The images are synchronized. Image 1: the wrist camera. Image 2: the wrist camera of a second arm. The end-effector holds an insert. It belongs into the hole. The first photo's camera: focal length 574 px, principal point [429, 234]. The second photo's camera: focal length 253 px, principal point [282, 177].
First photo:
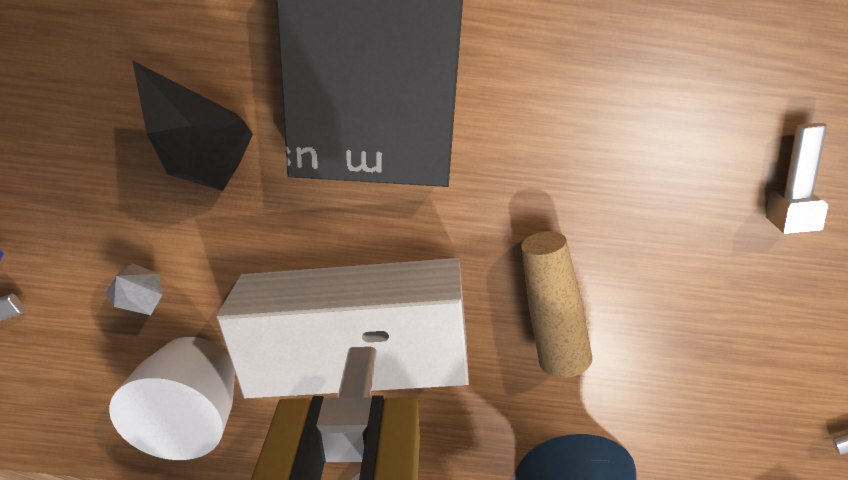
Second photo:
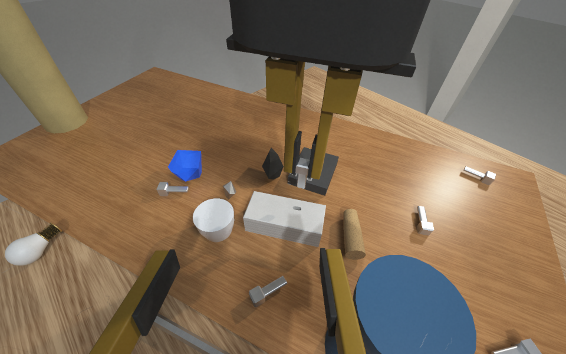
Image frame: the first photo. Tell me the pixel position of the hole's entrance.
[375, 336]
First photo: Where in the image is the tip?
[362, 351]
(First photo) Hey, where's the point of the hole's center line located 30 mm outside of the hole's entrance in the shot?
[361, 416]
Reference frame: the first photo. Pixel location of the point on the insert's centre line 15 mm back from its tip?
[354, 395]
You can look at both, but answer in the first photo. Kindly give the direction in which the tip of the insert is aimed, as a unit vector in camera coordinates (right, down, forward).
[0.02, -0.47, 0.88]
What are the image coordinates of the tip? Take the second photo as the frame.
[301, 186]
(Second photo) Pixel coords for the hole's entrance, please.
[297, 208]
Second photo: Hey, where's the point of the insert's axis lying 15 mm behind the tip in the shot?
[302, 175]
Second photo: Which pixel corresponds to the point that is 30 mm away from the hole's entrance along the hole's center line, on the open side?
[299, 186]
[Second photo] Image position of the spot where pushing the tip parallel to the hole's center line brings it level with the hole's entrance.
[299, 199]
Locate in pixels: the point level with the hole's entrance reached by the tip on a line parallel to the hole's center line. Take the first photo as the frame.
[371, 307]
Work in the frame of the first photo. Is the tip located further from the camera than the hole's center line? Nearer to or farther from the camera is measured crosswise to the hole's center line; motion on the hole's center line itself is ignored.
no
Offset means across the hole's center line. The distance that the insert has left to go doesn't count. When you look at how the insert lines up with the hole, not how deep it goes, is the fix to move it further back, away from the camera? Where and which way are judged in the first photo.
Yes
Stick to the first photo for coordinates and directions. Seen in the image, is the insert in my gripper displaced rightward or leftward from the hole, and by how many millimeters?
Leftward, 2.6 mm
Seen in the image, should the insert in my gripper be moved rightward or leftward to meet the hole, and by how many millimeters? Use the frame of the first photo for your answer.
Rightward, 2.6 mm
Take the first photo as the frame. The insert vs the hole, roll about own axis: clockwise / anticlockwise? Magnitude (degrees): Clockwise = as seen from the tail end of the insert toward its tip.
4° clockwise
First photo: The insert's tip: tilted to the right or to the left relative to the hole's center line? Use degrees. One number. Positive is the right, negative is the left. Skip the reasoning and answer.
0
